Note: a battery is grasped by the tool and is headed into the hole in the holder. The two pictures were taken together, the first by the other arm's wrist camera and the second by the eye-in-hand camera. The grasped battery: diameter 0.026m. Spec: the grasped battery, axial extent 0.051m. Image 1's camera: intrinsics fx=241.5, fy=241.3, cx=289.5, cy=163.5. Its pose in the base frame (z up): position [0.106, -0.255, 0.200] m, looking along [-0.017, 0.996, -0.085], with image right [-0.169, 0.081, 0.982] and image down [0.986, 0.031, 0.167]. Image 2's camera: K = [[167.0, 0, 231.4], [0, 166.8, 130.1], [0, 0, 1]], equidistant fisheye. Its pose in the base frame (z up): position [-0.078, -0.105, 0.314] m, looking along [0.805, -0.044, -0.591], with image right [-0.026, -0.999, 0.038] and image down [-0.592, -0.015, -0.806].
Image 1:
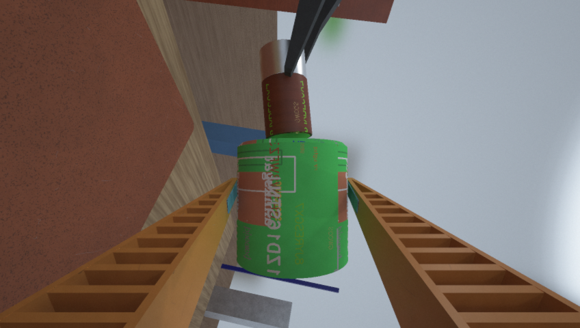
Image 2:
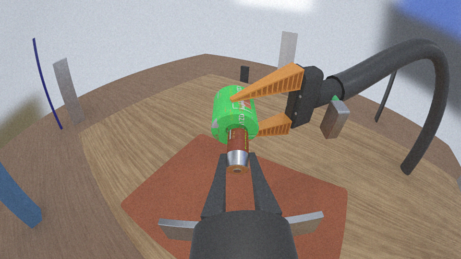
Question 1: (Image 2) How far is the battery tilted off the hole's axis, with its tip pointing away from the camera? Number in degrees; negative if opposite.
-5
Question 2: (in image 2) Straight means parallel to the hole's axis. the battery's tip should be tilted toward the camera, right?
no
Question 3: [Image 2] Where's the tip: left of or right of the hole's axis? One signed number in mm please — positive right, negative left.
+2.3
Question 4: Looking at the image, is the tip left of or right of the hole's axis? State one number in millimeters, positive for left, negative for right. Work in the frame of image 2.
-2.3
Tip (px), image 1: (289, 137)
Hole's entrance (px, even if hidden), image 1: (289, 144)
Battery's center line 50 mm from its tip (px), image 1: (281, 52)
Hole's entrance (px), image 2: (236, 132)
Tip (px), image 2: (238, 134)
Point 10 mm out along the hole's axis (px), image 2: (236, 138)
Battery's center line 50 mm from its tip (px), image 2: (237, 170)
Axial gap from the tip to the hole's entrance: 3.6 mm
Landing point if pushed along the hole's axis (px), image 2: (237, 132)
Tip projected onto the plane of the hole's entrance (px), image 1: (289, 144)
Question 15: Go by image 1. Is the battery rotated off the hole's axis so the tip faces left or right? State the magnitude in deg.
Right, 5 degrees
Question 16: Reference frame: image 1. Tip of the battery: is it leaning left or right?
Right.
